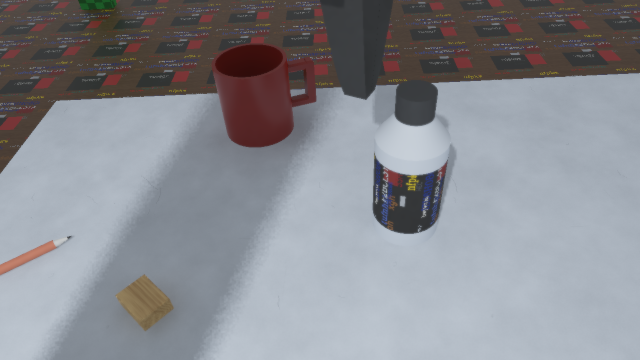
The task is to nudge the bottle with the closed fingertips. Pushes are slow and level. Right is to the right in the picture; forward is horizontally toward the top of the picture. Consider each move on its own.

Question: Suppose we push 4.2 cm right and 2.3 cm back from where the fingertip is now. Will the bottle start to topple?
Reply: Yes

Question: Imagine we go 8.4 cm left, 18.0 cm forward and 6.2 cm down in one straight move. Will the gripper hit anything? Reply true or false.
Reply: true
